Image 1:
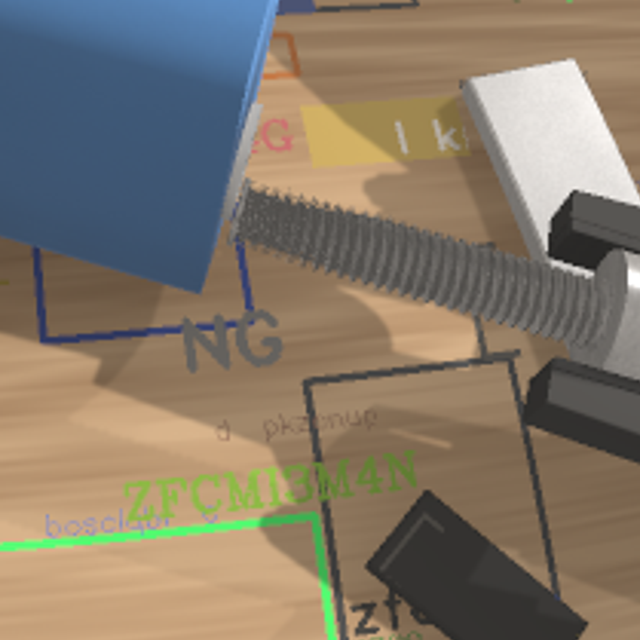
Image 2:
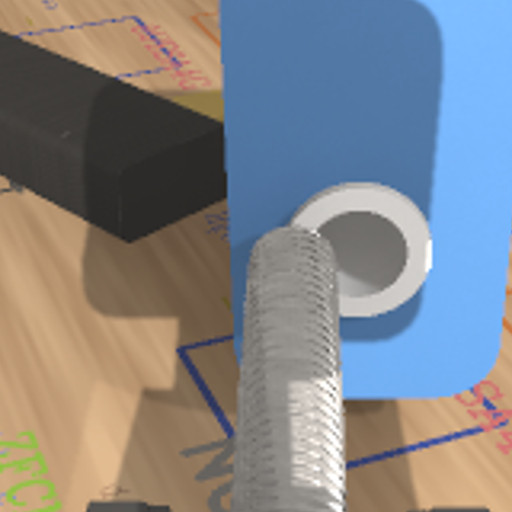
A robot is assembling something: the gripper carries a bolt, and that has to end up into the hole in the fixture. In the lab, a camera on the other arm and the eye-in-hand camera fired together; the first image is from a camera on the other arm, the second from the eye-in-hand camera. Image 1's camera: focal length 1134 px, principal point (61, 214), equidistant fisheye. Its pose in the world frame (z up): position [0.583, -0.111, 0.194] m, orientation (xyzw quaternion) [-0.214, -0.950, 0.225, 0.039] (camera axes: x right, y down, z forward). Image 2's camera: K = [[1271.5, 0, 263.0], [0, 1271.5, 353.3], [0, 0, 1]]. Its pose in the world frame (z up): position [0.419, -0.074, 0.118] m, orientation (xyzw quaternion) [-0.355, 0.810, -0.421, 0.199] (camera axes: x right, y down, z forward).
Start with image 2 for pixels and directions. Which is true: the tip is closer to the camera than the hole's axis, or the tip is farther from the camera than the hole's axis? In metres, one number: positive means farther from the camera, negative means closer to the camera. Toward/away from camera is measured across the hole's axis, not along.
0.0007
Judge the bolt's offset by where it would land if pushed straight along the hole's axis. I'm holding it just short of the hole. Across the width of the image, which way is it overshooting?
To the left.
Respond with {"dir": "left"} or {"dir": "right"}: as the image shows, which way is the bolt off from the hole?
{"dir": "left"}
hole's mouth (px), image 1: (246, 163)
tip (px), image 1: (235, 211)
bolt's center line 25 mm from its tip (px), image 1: (385, 254)
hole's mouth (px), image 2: (357, 254)
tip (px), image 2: (292, 262)
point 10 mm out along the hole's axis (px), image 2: (360, 294)
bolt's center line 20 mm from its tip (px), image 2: (291, 347)
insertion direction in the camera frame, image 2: [0.03, -0.57, 0.82]
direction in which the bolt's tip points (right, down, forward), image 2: [0.03, -0.57, 0.82]
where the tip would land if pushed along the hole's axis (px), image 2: (292, 261)
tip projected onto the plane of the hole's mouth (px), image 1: (233, 210)
